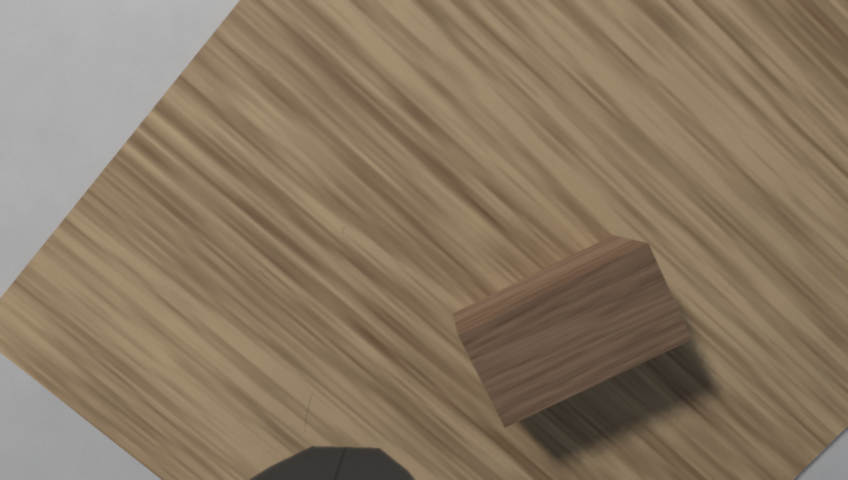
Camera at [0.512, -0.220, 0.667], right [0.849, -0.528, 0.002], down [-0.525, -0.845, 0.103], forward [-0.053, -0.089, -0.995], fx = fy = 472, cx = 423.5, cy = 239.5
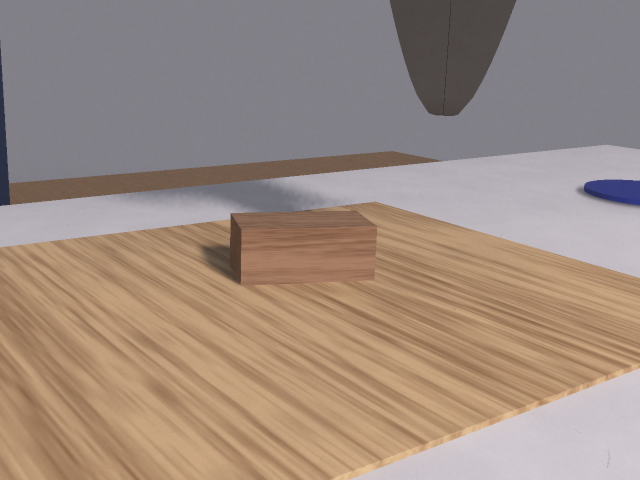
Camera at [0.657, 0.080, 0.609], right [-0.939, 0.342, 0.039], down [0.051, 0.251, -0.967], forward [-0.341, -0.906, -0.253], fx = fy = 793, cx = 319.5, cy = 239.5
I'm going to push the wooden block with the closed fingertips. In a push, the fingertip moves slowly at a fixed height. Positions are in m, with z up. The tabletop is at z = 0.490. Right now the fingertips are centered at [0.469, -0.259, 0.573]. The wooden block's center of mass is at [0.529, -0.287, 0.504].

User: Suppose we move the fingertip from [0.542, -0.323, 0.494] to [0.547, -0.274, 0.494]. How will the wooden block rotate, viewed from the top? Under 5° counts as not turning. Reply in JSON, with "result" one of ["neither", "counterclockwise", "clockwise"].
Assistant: {"result": "counterclockwise"}
